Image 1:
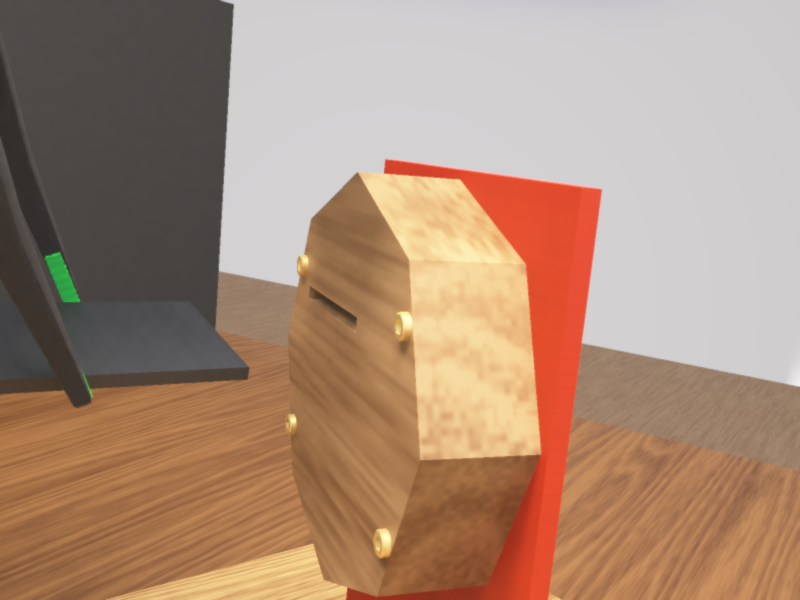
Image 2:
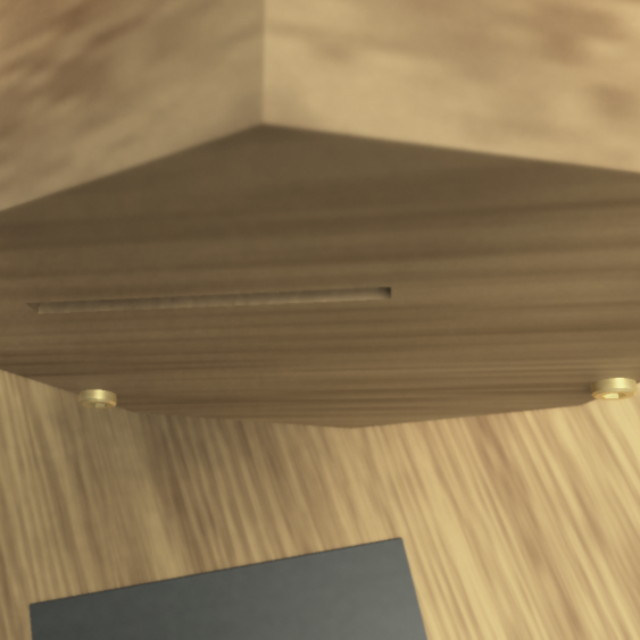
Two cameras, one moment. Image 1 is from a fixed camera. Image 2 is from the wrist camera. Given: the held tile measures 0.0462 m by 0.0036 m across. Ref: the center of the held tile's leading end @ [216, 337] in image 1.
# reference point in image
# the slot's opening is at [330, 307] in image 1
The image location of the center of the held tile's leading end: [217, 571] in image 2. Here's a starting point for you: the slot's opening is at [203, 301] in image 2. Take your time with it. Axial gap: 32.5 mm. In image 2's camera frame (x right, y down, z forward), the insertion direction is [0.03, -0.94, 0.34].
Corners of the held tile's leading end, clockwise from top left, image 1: [189, 301], [250, 367], [248, 379], [188, 312]
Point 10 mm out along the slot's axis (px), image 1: [297, 306]
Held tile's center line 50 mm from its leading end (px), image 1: [24, 343]
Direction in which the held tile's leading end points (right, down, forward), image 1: [0.84, -0.01, 0.55]
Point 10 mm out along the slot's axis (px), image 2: [200, 376]
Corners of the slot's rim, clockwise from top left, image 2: [25, 303], [390, 286], [391, 298], [38, 313]
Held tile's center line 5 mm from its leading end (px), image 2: [224, 613]
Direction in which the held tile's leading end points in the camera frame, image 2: [-0.17, -0.91, 0.38]
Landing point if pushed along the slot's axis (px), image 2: [224, 323]
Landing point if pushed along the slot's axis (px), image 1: [329, 338]
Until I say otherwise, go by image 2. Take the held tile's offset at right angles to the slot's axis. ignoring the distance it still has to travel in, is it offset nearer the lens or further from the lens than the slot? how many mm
further from the lens, 8.6 mm
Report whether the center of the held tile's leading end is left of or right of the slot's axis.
Right
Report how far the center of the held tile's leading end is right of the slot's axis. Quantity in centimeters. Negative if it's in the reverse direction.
0.29
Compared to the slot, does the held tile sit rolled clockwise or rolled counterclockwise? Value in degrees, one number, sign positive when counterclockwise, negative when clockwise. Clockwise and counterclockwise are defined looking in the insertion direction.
-10
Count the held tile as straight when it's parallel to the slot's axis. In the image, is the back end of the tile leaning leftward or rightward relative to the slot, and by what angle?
Rightward, 11°
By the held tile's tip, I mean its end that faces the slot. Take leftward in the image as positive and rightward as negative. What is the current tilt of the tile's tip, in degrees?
11°
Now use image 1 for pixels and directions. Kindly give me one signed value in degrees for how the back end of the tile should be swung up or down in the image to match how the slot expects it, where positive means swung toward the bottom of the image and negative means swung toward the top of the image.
-2°
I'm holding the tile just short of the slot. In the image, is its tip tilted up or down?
Up
